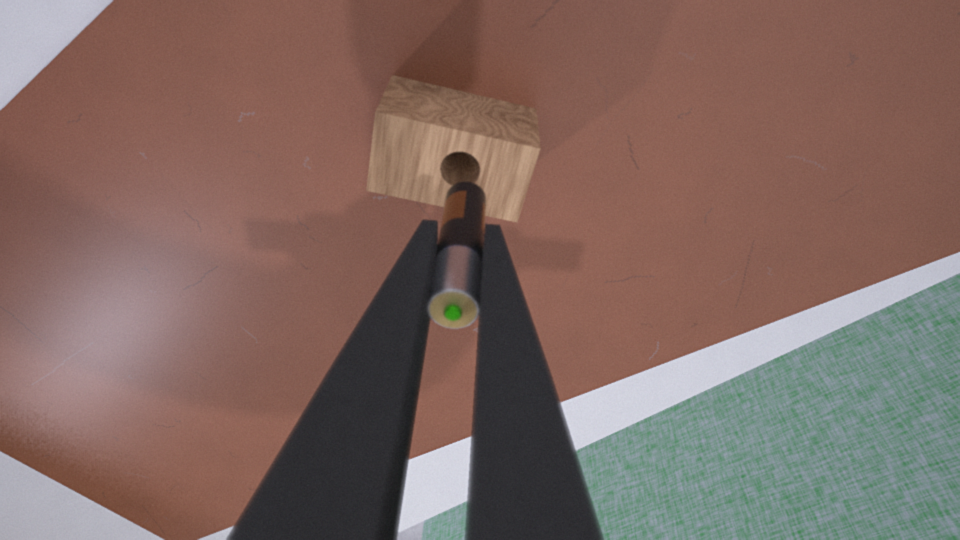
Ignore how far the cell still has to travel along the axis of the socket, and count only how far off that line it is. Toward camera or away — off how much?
4 mm toward the camera.

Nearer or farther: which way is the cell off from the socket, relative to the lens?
Nearer

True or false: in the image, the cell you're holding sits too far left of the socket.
False

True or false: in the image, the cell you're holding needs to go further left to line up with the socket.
True

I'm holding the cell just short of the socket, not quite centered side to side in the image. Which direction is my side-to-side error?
Rightward.
